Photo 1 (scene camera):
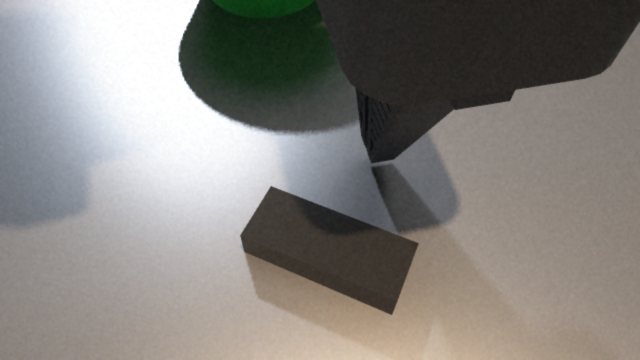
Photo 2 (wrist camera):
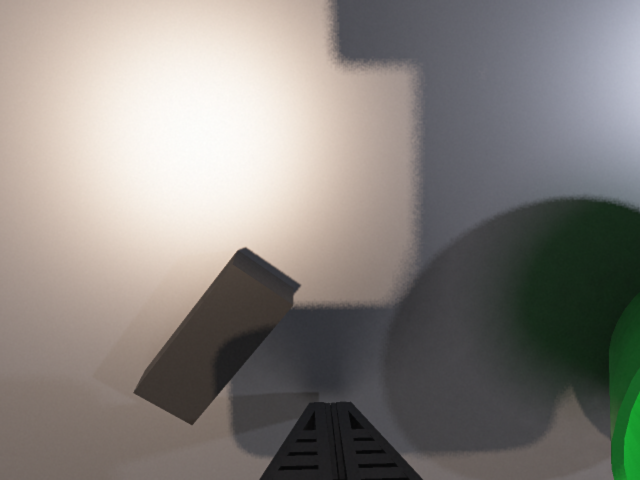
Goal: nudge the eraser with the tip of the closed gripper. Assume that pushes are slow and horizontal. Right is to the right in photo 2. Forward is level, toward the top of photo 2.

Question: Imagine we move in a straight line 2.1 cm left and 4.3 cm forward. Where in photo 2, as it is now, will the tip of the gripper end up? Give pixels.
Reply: (263, 300)

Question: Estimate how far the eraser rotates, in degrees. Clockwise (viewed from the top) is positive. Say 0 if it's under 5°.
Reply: -28
